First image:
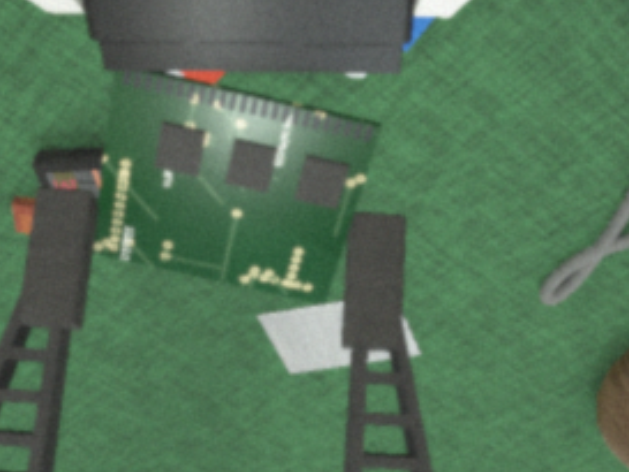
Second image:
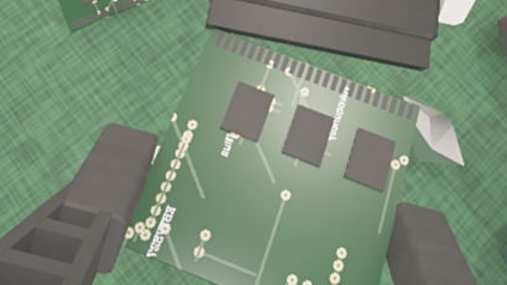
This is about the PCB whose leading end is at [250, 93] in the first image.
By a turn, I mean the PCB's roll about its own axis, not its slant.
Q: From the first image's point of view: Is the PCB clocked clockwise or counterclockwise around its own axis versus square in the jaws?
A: clockwise

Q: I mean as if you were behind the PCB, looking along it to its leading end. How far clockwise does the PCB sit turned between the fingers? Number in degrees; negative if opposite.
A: -5
